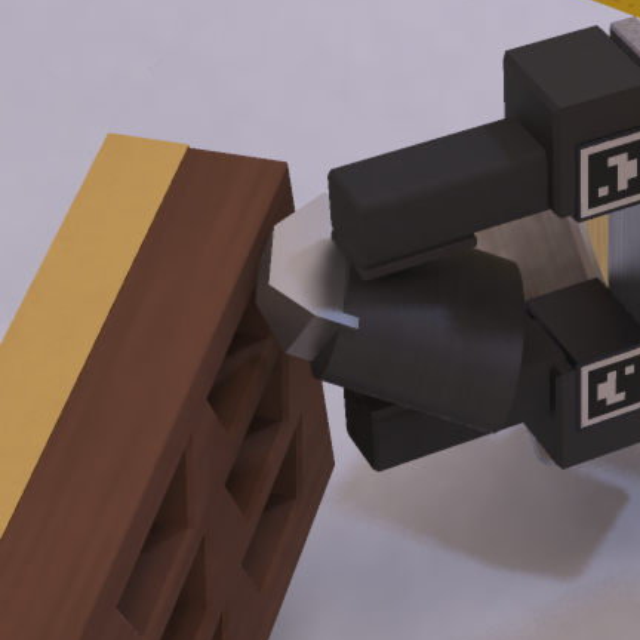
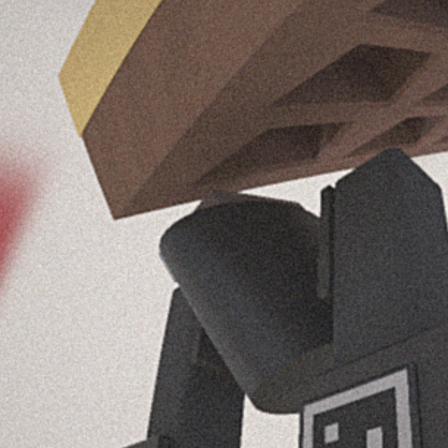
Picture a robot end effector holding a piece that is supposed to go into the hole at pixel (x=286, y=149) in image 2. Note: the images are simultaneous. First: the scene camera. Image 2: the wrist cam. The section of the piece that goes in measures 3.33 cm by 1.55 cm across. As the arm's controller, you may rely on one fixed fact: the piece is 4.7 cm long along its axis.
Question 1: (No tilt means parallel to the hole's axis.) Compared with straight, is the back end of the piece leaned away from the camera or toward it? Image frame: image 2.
Toward the camera

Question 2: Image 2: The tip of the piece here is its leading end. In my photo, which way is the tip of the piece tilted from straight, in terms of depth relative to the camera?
Away from the camera

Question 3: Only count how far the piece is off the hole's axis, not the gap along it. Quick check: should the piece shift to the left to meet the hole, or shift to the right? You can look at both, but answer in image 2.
It should shift to the right.

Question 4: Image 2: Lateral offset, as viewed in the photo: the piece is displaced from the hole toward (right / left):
Left

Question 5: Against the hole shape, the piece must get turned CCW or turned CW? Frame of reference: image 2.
CCW

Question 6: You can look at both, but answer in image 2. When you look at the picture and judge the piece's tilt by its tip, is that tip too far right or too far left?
The tip is too far left.

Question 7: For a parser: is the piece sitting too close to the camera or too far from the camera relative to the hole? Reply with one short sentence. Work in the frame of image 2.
It is too far from the camera.
